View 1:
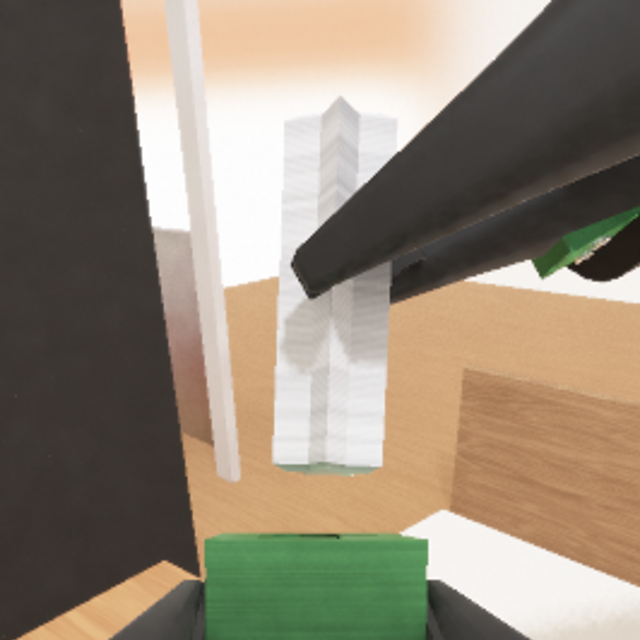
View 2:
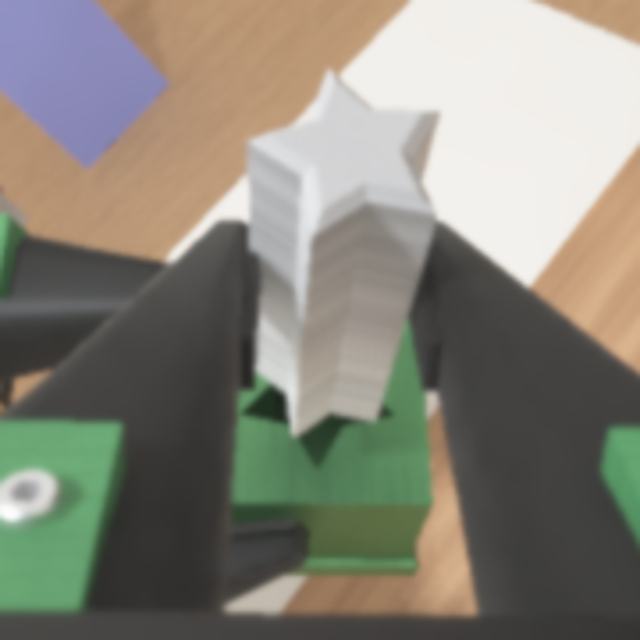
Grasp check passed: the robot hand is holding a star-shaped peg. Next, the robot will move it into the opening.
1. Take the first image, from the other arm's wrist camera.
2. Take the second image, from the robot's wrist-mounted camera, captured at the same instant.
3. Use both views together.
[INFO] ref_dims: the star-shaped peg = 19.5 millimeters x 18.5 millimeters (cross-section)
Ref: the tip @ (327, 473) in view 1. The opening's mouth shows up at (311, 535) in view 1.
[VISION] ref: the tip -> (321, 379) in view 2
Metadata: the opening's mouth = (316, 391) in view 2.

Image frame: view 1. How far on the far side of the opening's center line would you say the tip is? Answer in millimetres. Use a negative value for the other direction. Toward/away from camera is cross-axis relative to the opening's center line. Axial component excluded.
0
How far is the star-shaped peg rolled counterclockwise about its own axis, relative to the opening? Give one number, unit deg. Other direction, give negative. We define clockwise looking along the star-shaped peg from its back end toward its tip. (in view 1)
-24
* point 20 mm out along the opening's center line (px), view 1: (312, 425)
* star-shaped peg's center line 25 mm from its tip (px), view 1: (332, 333)
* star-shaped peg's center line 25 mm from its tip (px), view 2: (331, 307)
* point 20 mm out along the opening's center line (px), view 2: (321, 336)
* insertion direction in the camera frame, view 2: [0.00, 0.53, 0.85]
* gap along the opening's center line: 11 mm
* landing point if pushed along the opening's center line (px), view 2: (318, 408)
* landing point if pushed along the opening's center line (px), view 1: (326, 535)
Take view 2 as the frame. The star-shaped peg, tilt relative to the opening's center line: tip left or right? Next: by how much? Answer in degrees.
1° left
